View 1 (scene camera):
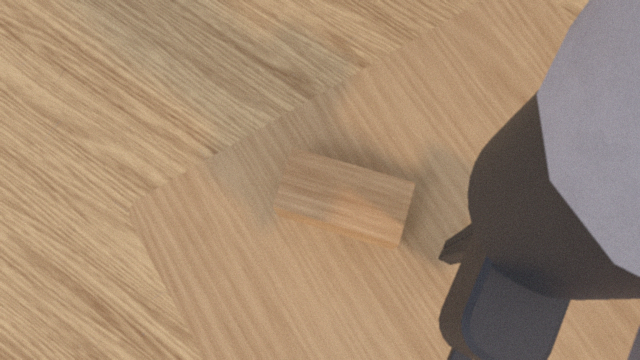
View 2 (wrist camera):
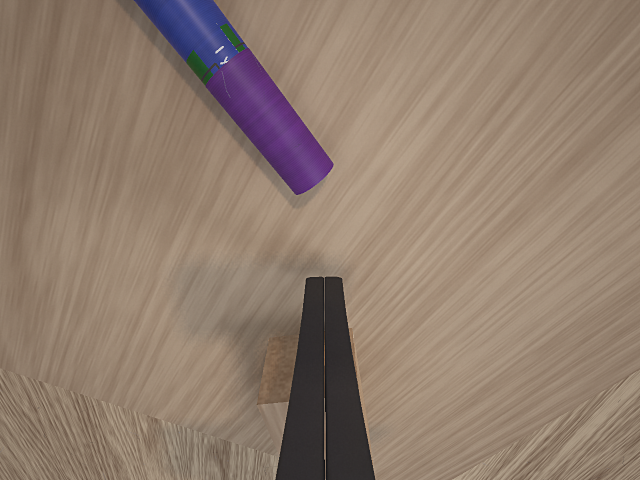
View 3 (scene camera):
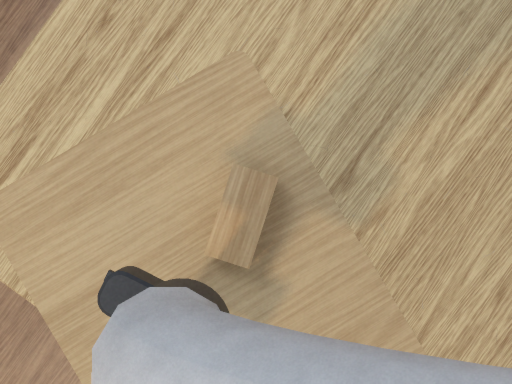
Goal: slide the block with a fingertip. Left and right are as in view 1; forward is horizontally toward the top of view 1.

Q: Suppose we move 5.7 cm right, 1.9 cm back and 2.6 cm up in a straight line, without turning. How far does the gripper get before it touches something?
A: All the way
